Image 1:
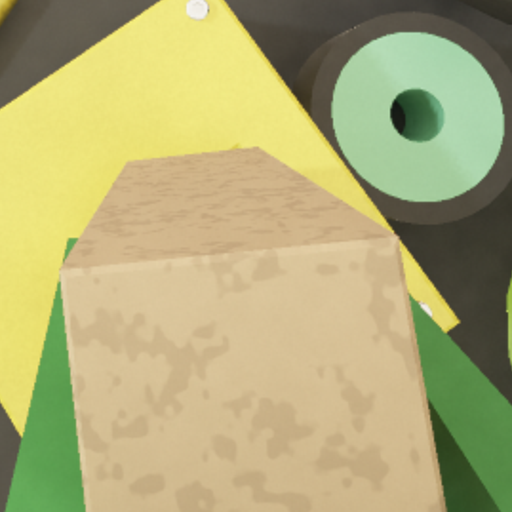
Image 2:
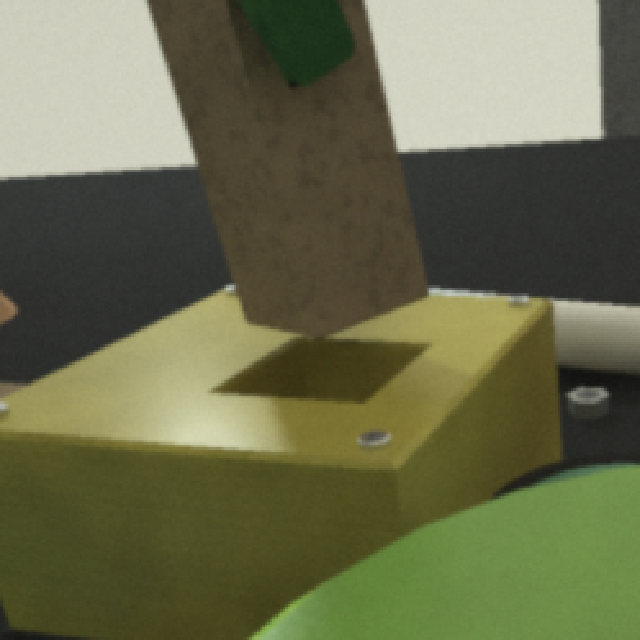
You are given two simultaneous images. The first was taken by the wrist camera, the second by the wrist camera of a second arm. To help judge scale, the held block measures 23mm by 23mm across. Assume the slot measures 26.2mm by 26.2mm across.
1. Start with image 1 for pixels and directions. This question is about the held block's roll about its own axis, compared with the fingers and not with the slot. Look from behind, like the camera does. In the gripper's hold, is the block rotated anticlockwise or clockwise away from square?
It's rotated anticlockwise by 4 degrees.

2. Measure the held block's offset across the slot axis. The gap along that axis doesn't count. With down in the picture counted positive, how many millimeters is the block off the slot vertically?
-6 mm

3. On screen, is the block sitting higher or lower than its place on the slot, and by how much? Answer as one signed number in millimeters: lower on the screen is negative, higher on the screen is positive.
+6 mm

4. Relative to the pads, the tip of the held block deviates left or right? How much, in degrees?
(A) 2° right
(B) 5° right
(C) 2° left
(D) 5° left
B

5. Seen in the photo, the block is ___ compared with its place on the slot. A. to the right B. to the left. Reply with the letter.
B

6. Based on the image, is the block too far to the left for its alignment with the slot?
Yes

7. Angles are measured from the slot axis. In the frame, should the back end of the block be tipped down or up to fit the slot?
up

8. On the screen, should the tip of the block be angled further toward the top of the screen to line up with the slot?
No

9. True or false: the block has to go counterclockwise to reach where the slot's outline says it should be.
True.

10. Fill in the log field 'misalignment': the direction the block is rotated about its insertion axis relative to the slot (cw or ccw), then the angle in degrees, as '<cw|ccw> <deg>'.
cw 27
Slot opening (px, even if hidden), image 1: (222,251)
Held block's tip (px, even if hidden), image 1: (201,220)
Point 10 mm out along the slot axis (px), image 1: (230,259)
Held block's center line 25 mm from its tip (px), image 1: (208,250)
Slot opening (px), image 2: (326,366)
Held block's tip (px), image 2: (338,310)
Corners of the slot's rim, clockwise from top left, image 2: (214,391), (296,338), (427,345), (361,401)
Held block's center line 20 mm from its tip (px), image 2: (307,195)
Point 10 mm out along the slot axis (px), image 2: (316,310)
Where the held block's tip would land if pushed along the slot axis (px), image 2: (345,351)
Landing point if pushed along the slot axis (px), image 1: (196,216)
